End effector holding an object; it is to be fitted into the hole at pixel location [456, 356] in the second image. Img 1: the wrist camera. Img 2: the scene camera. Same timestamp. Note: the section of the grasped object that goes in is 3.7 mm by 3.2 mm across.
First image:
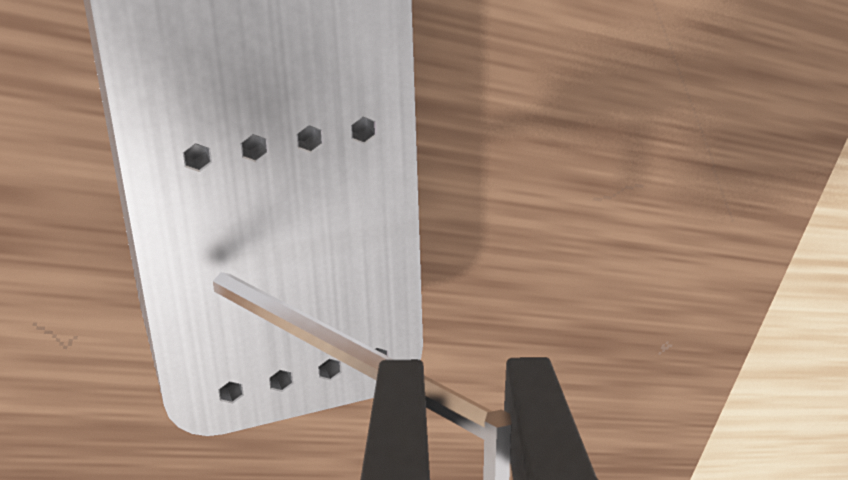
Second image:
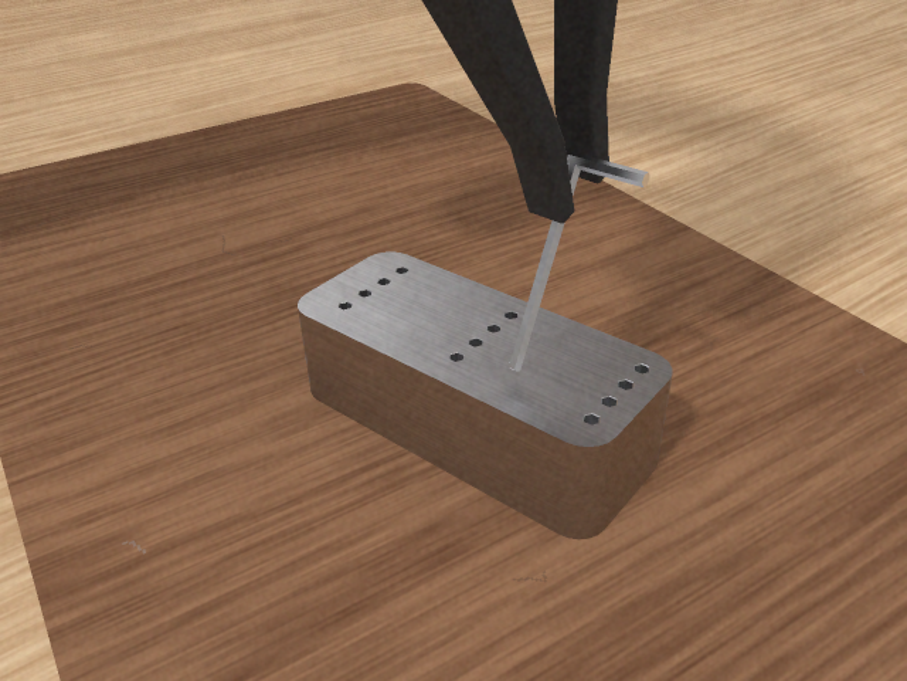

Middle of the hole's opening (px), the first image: (197, 157)
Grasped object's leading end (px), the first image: (220, 282)
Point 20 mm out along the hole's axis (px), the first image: (222, 214)
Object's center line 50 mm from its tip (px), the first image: (469, 415)
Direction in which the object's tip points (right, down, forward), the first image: [-0.73, -0.30, 0.61]
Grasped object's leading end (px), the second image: (514, 368)
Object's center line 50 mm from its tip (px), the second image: (570, 179)
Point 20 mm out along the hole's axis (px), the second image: (455, 295)
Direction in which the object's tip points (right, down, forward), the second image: [-0.26, 0.94, 0.23]
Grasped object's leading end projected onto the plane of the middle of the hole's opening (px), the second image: (514, 382)
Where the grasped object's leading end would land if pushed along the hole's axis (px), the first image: (215, 268)

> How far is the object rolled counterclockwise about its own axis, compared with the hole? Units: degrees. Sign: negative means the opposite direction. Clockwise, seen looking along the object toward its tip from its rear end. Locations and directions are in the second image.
-2

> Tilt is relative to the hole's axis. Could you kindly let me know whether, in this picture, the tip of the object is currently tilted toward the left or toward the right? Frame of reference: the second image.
The tip is tilted toward the left.

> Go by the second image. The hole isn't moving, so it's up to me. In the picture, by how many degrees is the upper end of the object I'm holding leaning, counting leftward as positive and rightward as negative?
-16°

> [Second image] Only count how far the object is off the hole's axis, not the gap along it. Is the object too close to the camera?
Yes.

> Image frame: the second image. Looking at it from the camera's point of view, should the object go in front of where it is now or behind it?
behind

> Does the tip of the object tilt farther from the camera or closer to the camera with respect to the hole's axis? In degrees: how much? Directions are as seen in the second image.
Closer, 22°

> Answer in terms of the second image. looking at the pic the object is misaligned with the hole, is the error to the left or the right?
to the right

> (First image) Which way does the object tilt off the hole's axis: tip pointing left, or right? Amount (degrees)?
Left, 26°
